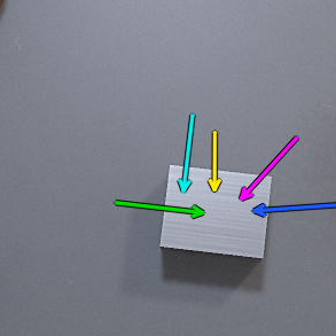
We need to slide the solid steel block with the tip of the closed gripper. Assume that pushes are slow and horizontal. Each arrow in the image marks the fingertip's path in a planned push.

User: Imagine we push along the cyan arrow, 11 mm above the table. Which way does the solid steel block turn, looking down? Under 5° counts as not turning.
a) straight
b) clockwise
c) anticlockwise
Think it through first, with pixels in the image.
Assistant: The push goes from [192, 115] to [183, 190].
In the image, it goes mostly down.
The center of mass is at [215, 214].
The push's line passes left of the center of mass.
Pushing down, left of the center of mass, turns it counterclockwise.
Answer: c
